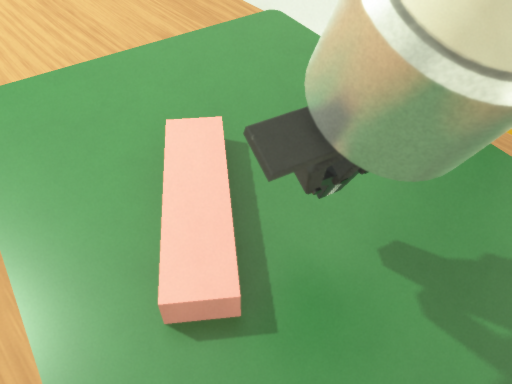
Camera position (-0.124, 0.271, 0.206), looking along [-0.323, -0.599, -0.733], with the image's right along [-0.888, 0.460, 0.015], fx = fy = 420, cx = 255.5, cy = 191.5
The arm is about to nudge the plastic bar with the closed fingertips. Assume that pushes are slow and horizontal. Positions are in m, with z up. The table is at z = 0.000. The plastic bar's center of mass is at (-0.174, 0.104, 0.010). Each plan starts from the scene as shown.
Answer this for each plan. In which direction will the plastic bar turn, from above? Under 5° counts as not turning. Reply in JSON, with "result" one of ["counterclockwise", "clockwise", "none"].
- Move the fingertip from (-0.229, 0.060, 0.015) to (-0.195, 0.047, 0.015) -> {"result": "counterclockwise"}
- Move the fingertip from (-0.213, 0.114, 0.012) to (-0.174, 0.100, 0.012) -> {"result": "counterclockwise"}
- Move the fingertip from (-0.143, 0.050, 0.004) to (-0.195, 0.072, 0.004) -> {"result": "clockwise"}
